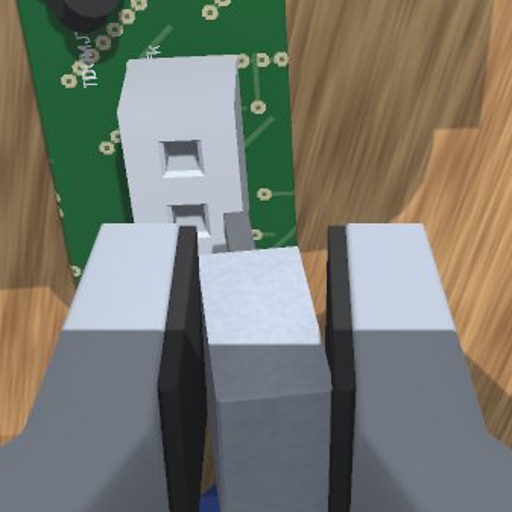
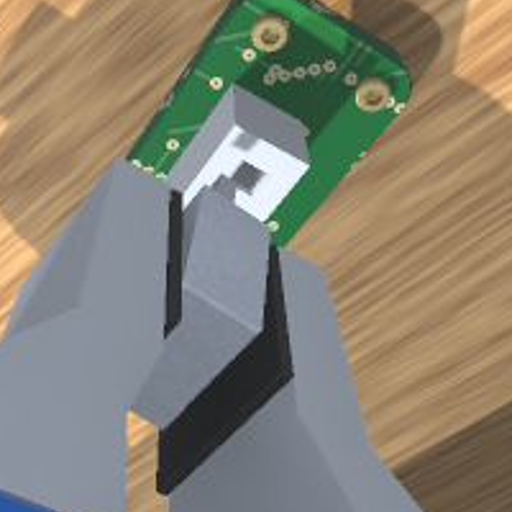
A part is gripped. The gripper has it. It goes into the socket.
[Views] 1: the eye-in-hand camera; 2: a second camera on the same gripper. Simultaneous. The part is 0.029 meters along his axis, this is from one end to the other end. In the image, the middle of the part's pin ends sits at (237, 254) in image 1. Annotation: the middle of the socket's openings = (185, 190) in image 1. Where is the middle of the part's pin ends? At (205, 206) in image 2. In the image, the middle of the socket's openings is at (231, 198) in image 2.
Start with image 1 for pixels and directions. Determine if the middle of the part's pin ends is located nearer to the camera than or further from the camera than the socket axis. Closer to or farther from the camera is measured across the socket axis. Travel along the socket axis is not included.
Further
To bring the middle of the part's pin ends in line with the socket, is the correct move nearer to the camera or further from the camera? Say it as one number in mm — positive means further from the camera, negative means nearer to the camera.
-1.3
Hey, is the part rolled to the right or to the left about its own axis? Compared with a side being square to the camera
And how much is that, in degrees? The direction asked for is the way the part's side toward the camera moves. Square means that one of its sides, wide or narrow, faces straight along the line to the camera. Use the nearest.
6.5° right
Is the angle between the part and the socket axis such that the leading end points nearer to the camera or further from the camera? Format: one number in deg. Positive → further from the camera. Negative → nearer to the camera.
+0.9
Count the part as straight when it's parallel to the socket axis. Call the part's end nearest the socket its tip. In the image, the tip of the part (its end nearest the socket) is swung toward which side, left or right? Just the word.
left
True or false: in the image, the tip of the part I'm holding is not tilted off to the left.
False
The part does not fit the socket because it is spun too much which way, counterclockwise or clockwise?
clockwise
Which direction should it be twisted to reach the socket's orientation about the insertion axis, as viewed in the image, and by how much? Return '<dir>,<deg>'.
counterclockwise,2.5
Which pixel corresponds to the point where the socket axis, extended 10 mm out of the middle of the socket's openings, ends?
(178, 247)
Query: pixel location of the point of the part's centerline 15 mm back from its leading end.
(255, 353)
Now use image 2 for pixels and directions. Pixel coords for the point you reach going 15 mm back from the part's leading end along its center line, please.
(190, 277)
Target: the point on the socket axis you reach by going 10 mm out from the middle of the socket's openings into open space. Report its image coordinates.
(233, 244)
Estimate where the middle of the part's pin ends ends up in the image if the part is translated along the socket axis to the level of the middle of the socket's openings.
(205, 168)
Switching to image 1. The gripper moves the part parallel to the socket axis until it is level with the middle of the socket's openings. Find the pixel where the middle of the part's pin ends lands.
(239, 205)
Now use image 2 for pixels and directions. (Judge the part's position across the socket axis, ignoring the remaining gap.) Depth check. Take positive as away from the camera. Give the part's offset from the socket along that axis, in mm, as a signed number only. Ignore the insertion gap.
-4.9
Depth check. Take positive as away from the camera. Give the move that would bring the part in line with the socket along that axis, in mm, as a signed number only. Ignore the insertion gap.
+4.9
